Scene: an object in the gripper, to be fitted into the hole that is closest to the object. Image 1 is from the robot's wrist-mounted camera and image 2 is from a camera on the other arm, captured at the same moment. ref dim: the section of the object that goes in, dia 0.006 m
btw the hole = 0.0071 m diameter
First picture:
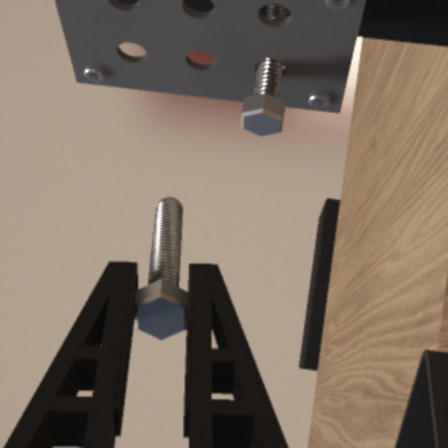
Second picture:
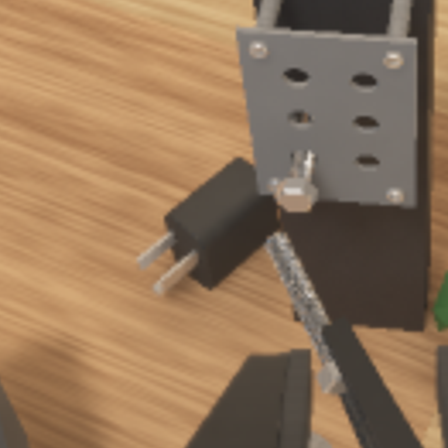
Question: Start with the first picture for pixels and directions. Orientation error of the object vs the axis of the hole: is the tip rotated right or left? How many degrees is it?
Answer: Left, 3°
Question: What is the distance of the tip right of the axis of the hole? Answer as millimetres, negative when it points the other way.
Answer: -0.8
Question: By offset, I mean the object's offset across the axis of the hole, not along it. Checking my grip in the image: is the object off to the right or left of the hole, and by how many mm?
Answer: Left, 0.8 mm
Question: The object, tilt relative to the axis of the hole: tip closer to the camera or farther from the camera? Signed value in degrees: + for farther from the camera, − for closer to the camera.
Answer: 34
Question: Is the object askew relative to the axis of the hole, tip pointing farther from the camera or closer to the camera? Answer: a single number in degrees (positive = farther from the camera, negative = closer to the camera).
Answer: 34
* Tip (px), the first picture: (169, 208)
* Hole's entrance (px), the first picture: (200, 60)
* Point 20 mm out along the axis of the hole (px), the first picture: (186, 134)
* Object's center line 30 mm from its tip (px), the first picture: (163, 288)
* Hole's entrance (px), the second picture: (300, 119)
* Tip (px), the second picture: (275, 239)
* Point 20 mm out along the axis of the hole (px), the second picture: (287, 179)
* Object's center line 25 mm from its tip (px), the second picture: (319, 328)
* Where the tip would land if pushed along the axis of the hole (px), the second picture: (301, 118)
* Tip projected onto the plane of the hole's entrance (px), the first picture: (197, 58)
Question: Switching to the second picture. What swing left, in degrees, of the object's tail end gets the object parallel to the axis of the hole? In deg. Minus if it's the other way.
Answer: 34
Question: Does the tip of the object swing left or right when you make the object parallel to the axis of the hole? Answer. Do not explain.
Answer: Right
